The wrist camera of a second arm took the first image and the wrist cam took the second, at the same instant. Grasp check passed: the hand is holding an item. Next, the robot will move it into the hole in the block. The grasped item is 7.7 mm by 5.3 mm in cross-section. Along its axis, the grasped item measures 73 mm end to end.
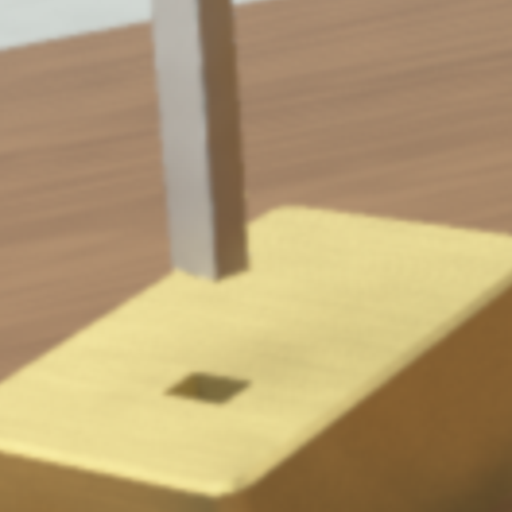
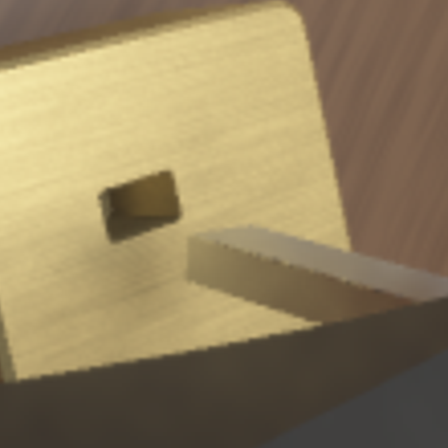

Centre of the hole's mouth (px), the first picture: [208, 388]
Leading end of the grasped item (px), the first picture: [211, 272]
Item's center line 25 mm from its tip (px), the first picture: [195, 47]
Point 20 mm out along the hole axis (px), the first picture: [179, 221]
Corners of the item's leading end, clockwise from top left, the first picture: [171, 271], [206, 260], [251, 273], [216, 284]
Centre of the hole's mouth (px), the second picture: [141, 205]
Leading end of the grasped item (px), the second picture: [218, 252]
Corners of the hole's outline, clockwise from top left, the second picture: [96, 191], [172, 167], [183, 219], [109, 245]
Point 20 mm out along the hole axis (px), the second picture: [240, 211]
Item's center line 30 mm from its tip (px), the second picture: [389, 303]
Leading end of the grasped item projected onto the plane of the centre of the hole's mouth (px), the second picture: [162, 247]
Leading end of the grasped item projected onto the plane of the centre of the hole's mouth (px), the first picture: [227, 366]
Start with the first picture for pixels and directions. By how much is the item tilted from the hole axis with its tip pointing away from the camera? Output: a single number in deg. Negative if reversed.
-4
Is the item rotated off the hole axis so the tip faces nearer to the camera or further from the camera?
Nearer
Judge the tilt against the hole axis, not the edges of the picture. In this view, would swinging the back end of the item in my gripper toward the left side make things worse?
No
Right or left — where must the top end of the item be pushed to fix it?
It must be pushed to the left.
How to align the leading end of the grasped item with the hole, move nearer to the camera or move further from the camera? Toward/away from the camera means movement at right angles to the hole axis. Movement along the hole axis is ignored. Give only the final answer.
Nearer
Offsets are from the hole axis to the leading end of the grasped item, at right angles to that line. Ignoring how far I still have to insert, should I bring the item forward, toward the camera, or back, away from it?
I should bring it forward.
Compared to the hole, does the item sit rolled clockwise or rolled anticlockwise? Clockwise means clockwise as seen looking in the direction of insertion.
Clockwise
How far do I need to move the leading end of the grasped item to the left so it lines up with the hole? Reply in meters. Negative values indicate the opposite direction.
0.0026
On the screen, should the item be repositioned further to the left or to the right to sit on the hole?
It should be repositioned further to the left.
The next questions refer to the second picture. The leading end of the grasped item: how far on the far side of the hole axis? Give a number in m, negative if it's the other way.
0.0033
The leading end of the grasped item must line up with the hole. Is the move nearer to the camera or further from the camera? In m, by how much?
Nearer, 0.0033 m
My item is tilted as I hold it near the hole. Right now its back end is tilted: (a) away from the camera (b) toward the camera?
a
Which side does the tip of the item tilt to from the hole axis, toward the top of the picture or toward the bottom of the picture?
Up
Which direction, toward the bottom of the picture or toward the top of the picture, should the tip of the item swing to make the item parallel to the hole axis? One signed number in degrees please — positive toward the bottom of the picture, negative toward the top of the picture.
7
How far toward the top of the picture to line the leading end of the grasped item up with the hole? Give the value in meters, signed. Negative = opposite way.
0.0045
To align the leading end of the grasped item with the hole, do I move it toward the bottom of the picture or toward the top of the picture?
Up
